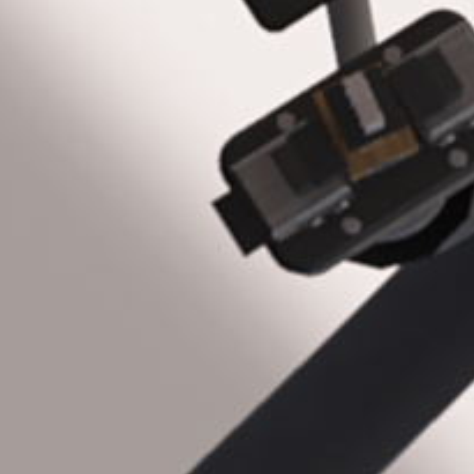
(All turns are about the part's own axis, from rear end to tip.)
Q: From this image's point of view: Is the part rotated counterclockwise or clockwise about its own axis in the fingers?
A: Clockwise
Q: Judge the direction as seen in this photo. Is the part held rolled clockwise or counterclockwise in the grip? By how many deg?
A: Clockwise, 7.4 degrees
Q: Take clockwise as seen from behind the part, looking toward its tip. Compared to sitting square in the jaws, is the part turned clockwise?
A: No
